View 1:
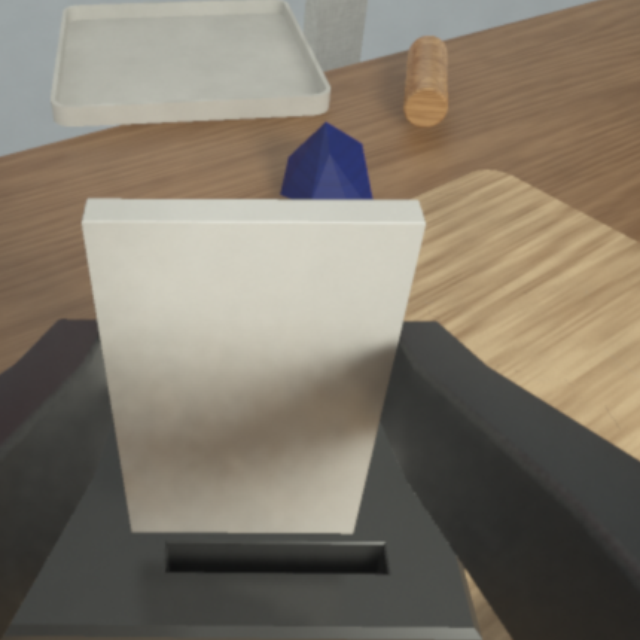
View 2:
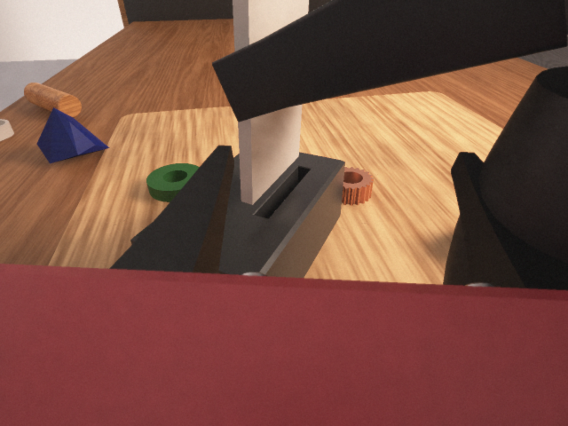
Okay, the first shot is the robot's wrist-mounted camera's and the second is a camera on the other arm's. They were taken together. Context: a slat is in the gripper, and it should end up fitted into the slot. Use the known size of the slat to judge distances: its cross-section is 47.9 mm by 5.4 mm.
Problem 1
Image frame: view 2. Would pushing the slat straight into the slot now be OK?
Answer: No. Swing the slat's back end 3° left, pivoting on its bottom. Shift the slat 6 mm right and 6 mm away from the camera. Then slide it straight in.
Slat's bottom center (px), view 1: (242, 521)
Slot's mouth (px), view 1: (276, 557)
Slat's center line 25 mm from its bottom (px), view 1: (244, 455)
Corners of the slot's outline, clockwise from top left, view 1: (167, 541), (383, 543), (388, 573), (165, 571)
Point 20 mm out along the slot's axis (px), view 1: (280, 505)
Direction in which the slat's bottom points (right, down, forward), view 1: [0.00, 0.73, 0.69]
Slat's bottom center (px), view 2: (272, 177)
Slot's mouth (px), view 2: (284, 189)
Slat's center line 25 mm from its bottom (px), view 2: (273, 126)
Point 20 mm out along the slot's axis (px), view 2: (284, 152)
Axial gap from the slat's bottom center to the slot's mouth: 11 mm
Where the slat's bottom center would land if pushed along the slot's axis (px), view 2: (273, 196)
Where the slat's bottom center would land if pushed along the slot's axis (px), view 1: (241, 547)
